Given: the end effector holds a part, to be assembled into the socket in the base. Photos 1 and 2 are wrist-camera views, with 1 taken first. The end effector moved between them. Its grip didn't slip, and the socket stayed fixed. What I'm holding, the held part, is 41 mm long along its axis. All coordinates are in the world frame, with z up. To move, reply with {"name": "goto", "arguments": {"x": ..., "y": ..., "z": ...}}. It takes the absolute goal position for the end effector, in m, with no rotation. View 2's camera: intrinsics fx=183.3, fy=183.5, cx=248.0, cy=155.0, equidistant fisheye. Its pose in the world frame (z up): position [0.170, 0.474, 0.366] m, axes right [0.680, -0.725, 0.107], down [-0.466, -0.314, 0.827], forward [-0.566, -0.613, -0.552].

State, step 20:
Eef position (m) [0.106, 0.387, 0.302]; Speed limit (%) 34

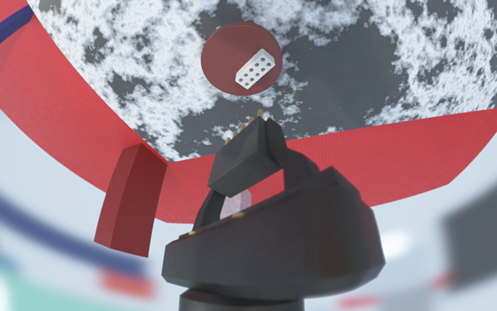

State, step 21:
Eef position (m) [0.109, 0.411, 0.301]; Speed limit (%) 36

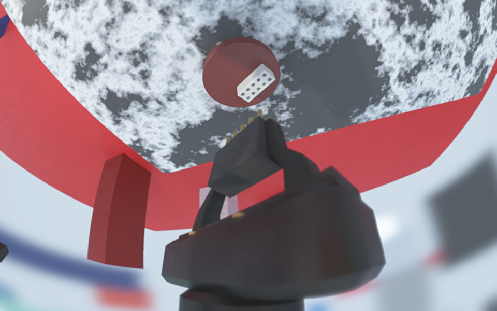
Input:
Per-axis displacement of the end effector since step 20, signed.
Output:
[0.003, 0.024, -0.001]
